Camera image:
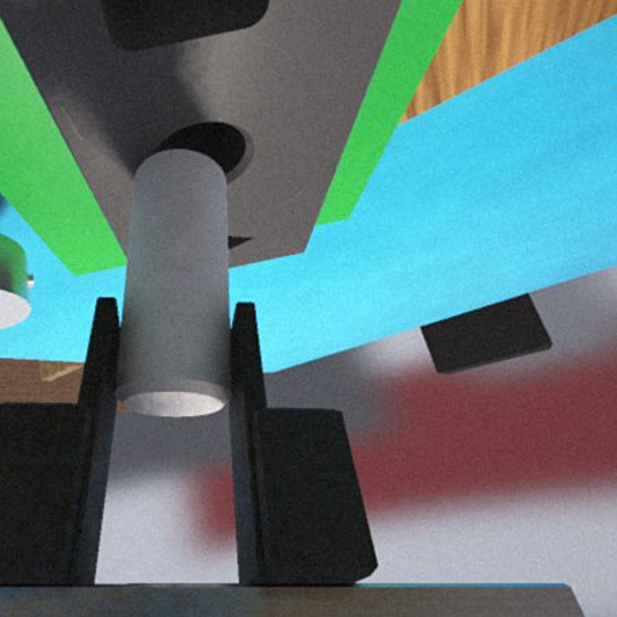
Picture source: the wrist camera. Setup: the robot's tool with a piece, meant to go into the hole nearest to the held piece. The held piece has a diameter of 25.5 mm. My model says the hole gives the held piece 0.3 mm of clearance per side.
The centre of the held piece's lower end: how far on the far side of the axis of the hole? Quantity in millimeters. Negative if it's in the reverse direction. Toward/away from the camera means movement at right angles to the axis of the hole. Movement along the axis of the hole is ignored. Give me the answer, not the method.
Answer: +2

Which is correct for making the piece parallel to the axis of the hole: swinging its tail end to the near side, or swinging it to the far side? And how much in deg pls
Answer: 9° to the far side

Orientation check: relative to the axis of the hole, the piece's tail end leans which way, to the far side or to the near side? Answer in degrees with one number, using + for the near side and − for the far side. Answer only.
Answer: +9

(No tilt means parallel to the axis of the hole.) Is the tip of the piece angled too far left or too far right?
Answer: Too far right

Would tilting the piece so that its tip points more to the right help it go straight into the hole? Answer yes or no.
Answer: no
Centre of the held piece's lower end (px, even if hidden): (180, 179)
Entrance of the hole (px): (202, 162)
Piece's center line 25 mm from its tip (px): (178, 253)
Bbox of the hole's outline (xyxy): [156, 127, 247, 190]
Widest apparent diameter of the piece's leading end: 76 px
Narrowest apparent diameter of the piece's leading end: 55 px
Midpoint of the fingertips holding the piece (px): (175, 326)
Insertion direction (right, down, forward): [-0.20, -0.93, 0.32]
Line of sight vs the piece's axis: 47°
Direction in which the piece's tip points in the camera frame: [0.01, -0.89, 0.45]
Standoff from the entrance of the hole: 3 mm
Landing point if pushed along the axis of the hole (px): (179, 171)
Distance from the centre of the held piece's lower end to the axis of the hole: 7 mm
